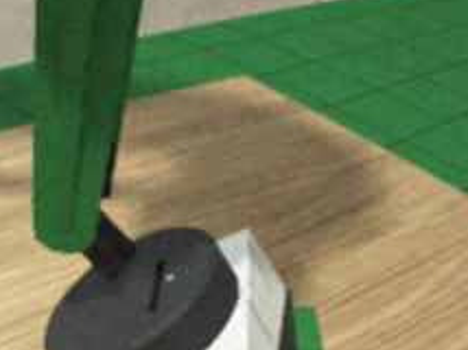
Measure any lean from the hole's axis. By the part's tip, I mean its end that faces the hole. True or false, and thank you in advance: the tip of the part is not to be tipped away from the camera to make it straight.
False
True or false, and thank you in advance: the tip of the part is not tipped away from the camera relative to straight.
True
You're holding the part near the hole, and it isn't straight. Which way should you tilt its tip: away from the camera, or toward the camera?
away
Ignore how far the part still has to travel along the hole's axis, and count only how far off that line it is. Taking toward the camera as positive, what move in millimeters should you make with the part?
14.4 mm
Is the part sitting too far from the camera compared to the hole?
Yes
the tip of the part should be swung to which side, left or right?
left
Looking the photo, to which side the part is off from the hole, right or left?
Left
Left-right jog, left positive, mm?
-4.1 mm
